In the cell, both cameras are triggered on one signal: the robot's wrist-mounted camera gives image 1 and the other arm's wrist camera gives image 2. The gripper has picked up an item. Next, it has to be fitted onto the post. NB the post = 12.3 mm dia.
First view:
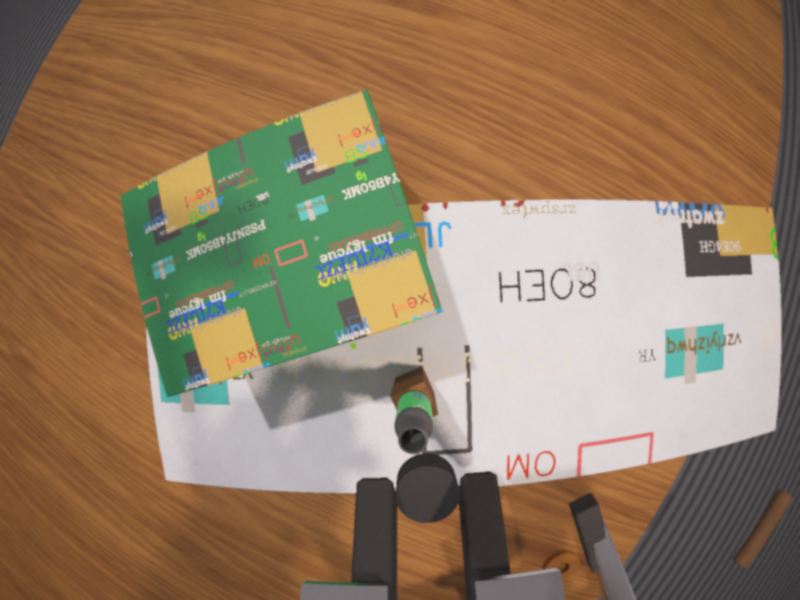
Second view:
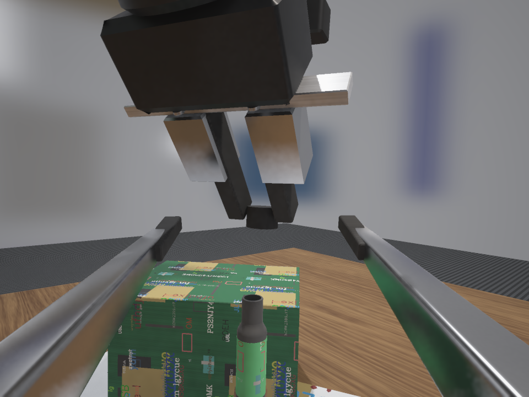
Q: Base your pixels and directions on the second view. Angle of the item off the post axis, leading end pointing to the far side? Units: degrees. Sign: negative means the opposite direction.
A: 0
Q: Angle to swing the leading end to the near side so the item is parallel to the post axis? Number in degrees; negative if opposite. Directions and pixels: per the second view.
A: 0
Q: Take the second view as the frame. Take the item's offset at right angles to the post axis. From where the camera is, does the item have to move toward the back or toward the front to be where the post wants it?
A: back
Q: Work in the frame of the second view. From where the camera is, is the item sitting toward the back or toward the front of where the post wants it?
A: front
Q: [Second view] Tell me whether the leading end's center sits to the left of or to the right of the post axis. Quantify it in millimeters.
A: 4.4 mm right
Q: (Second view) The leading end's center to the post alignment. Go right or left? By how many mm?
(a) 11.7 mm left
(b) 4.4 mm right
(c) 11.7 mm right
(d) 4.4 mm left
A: d
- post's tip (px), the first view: (413, 440)
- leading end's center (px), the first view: (426, 479)
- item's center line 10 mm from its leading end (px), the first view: (427, 493)
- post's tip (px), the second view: (252, 297)
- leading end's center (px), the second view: (261, 227)
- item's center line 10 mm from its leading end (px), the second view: (262, 209)
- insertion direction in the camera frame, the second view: [-0.02, 1.00, 0.05]
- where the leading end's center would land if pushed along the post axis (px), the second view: (260, 298)
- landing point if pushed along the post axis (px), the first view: (424, 438)
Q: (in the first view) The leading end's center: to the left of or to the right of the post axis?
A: right
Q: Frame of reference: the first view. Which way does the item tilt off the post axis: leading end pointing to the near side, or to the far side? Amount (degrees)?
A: 1 degree to the far side
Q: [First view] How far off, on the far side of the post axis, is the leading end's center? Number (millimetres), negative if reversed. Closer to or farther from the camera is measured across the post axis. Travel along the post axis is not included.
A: -0.7
